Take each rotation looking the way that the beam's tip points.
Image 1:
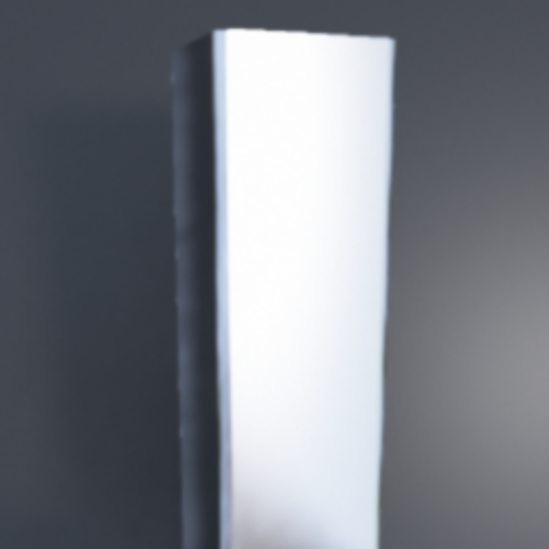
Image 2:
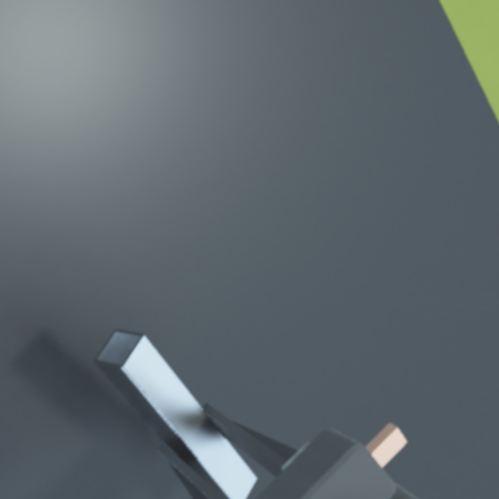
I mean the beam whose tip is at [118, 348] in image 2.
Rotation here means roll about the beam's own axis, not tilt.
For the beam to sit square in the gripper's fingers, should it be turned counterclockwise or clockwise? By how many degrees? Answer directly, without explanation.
19 deg counterclockwise

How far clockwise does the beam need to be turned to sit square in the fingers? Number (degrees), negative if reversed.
-19
